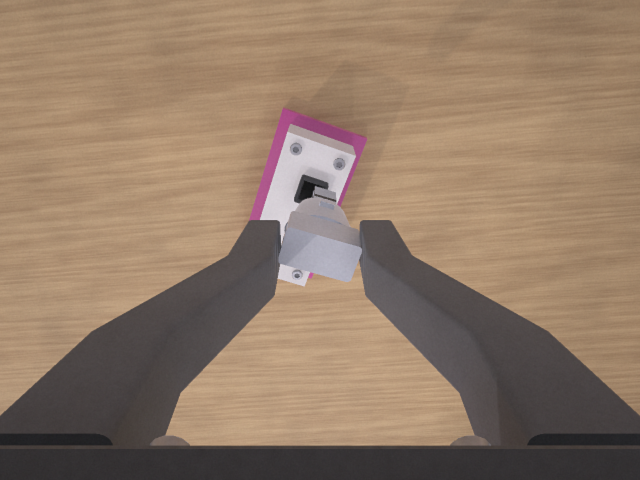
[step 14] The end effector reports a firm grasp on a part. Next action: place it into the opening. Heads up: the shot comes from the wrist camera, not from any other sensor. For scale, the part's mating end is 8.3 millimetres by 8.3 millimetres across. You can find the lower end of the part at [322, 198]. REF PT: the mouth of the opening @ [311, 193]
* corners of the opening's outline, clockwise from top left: [304, 180], [324, 187], [317, 205], [298, 199]
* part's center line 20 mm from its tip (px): [321, 217]
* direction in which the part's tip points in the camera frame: [0.02, -0.43, 0.90]
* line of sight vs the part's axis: 20°
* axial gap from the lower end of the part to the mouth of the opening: 18 mm
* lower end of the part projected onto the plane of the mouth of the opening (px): [322, 183]
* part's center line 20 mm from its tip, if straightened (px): [322, 218]
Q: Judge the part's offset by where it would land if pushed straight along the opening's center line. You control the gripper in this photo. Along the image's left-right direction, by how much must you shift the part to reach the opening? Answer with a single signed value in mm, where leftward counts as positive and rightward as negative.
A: +5 mm
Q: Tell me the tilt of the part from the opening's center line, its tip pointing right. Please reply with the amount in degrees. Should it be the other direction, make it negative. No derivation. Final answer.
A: 1
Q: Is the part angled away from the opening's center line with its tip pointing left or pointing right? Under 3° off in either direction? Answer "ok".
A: ok
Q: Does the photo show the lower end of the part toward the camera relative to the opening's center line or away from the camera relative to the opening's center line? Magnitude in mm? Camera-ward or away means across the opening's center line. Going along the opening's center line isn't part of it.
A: 5 mm toward
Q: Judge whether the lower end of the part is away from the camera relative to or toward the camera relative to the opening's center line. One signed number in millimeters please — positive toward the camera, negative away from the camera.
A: 5
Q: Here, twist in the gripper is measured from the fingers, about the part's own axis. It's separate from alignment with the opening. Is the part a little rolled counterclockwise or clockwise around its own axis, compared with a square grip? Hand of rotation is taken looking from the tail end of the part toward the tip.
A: clockwise
